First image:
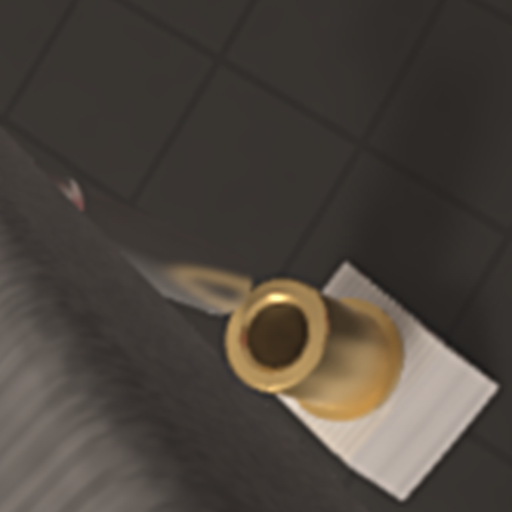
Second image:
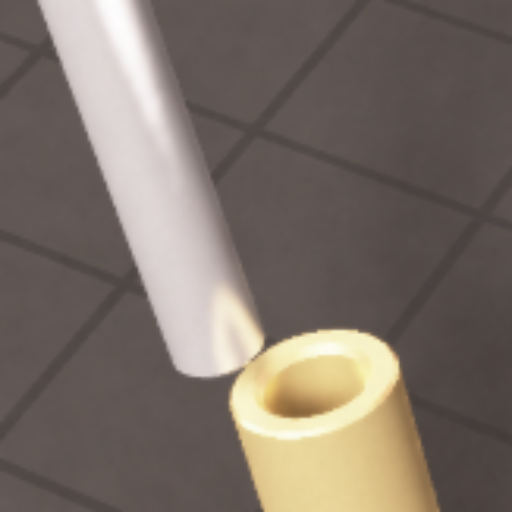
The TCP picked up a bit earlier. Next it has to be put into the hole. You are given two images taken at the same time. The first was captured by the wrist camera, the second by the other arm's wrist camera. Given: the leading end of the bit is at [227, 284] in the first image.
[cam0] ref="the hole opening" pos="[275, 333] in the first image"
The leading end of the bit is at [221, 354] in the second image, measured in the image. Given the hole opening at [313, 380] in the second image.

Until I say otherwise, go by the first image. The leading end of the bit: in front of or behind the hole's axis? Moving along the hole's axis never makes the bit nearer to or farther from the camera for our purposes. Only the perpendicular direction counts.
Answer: behind

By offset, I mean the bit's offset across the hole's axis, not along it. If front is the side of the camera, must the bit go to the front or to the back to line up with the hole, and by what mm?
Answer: To the front, 12 mm.

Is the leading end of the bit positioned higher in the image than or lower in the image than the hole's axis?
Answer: higher

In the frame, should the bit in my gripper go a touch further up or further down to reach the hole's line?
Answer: down

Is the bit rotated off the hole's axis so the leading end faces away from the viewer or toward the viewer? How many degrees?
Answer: toward, 1.4 degrees
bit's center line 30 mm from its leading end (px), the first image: [127, 244]
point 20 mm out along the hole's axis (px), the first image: [218, 311]
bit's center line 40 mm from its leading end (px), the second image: [104, 29]
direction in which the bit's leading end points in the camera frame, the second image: [0.29, 0.78, 0.56]
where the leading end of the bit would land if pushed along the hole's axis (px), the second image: [221, 356]
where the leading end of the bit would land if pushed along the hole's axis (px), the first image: [228, 284]
